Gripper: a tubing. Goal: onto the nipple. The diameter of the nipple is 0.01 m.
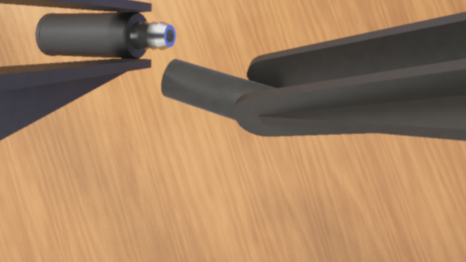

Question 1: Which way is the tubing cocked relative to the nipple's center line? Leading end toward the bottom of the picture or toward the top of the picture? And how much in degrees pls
up, 13°

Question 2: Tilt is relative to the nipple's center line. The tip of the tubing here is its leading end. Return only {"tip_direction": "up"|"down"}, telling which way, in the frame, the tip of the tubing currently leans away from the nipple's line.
{"tip_direction": "up"}

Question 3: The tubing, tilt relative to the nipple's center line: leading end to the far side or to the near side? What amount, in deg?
near side, 6°

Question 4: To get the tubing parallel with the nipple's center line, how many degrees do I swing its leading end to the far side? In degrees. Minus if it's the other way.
6

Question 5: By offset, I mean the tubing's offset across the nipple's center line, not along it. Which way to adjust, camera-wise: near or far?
Far.

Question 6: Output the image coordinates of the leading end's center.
(170, 77)

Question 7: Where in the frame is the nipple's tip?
(170, 35)

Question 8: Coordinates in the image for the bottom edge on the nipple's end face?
(169, 47)

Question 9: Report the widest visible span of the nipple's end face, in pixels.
23 px

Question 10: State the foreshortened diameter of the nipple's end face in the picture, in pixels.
12 px

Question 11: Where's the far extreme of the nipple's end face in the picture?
(175, 36)

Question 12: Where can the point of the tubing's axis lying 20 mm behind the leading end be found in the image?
(225, 95)

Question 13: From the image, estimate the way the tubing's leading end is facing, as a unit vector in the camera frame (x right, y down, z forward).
[-0.85, -0.24, 0.46]

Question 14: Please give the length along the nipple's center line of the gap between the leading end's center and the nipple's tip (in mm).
1.7 mm

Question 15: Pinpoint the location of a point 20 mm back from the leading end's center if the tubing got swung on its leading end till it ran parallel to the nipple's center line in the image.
(224, 80)

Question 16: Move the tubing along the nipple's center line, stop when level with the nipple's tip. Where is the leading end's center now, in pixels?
(165, 77)

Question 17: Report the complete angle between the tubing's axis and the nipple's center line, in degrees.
14°
